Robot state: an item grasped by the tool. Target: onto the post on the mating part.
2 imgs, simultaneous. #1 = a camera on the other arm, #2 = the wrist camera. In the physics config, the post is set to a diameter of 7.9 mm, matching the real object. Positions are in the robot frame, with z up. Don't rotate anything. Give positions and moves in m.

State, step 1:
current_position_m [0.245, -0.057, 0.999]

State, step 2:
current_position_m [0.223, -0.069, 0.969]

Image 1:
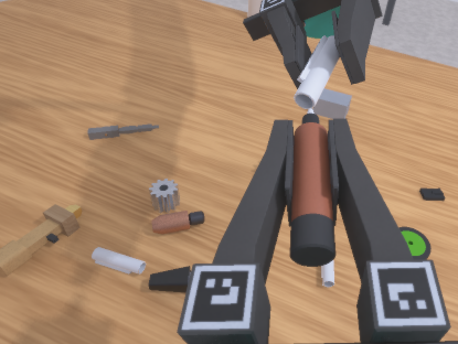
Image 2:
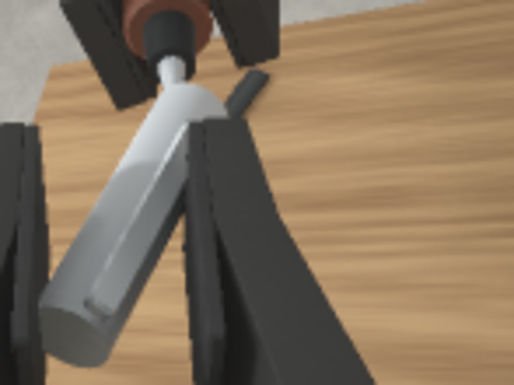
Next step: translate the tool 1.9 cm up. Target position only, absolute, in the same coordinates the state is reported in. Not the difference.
[0.223, -0.069, 0.988]
